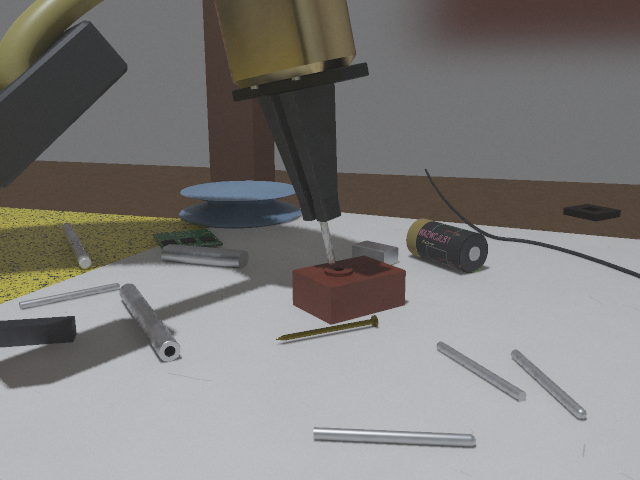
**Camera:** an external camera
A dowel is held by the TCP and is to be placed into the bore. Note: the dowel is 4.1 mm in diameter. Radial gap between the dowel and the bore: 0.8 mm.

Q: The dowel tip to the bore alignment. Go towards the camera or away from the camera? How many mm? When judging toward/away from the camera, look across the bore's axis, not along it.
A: Towards, 2 mm
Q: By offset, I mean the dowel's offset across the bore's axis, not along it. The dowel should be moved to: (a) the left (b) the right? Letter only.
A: b
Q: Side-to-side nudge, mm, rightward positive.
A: 3 mm
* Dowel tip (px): (332, 265)
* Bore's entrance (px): (338, 269)
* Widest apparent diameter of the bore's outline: 11 px
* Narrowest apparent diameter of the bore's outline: 3 px
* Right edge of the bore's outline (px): (344, 269)
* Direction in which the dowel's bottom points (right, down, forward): [0.20, 0.95, 0.24]
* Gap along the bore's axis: 2 mm
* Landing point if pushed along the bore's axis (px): (332, 268)
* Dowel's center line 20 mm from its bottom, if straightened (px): (332, 228)
